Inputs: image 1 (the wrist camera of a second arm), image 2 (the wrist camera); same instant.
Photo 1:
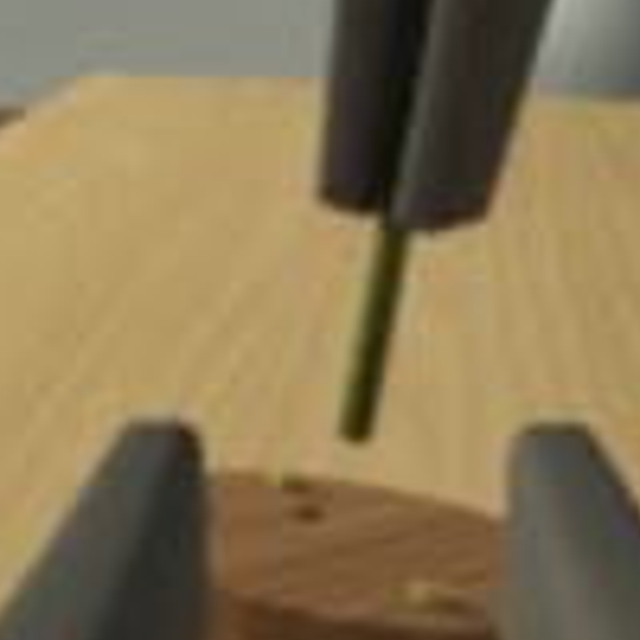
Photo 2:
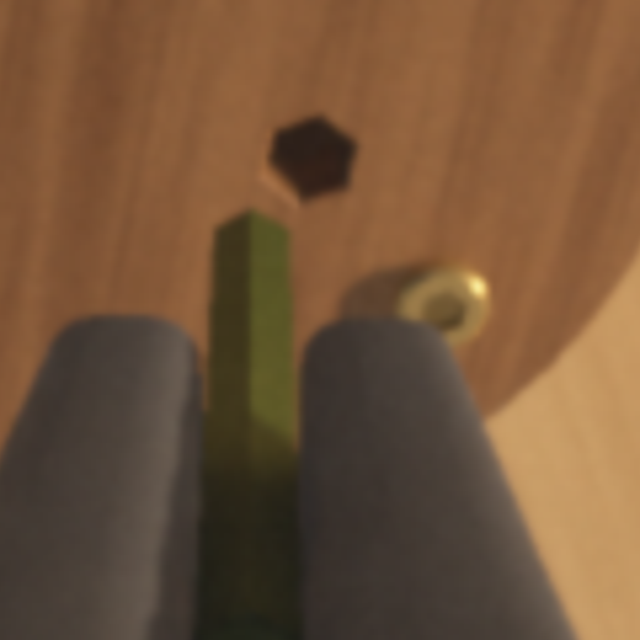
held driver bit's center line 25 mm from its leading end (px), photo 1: (394, 230)
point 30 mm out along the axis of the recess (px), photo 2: (367, 456)
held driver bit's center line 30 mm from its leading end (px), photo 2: (249, 523)
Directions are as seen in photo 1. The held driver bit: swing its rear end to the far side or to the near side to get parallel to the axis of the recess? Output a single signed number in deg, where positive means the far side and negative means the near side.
7
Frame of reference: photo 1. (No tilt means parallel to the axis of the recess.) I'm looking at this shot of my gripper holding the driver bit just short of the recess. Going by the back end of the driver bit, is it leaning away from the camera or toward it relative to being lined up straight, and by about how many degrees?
Toward the camera, 7°
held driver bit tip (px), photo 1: (354, 439)
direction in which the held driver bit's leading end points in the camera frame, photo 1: [-0.19, 0.93, 0.31]
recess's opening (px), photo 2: (309, 160)
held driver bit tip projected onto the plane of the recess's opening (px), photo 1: (340, 521)
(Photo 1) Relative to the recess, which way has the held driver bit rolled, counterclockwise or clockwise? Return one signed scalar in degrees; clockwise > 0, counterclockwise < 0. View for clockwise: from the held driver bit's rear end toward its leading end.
-11
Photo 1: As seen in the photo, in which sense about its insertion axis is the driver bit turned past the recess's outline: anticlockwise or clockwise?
anticlockwise
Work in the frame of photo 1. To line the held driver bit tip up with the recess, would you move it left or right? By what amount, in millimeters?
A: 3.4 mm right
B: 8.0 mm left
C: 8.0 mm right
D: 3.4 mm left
D
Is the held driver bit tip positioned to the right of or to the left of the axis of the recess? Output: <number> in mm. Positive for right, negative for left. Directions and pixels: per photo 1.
3.4
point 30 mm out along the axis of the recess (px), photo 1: (353, 264)
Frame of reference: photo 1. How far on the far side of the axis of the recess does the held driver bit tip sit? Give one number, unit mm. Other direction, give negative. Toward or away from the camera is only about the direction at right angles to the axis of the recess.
-1.4
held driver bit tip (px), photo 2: (251, 247)
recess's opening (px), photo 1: (312, 513)
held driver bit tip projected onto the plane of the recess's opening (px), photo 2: (239, 161)
